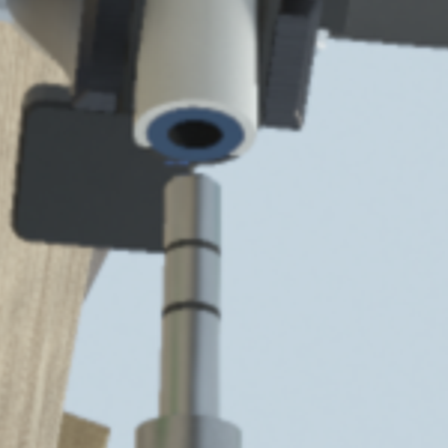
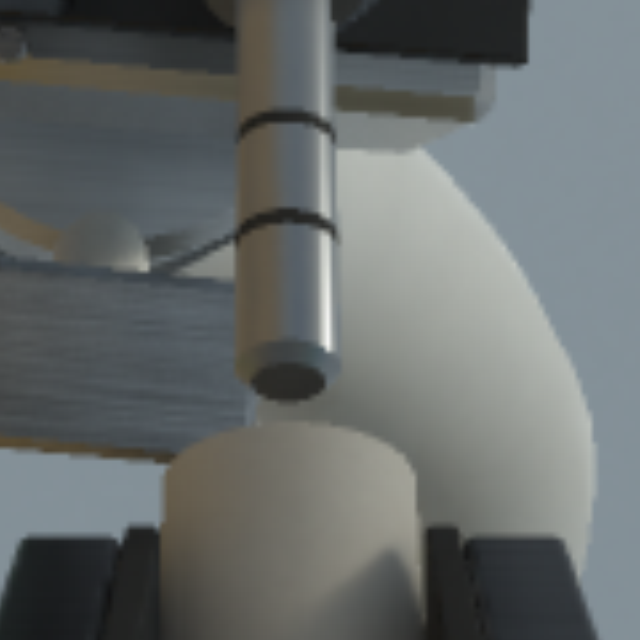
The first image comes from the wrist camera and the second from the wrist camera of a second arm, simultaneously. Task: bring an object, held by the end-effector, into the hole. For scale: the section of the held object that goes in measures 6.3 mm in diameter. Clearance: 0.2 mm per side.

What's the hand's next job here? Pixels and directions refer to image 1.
It's lined up and straight, so guide it straight in.

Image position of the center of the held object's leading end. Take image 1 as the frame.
[194, 182]

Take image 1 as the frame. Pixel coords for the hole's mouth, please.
[195, 134]

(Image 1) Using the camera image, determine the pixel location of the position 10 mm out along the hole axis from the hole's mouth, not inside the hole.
[193, 208]

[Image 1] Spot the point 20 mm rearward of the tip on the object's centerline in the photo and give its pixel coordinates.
[190, 343]

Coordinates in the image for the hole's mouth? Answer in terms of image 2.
[289, 486]

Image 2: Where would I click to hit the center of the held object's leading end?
[288, 382]

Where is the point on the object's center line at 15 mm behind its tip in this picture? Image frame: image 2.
[286, 171]

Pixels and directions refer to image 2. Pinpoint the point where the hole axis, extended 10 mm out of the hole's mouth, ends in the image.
[287, 331]

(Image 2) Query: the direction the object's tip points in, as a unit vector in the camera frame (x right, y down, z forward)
[0.01, 0.70, -0.71]

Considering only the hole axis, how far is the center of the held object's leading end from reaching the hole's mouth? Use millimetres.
6.6 mm

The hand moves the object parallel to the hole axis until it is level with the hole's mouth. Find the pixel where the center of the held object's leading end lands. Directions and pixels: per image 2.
[289, 486]

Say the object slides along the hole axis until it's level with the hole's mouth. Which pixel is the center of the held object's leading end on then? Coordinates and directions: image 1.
[195, 134]
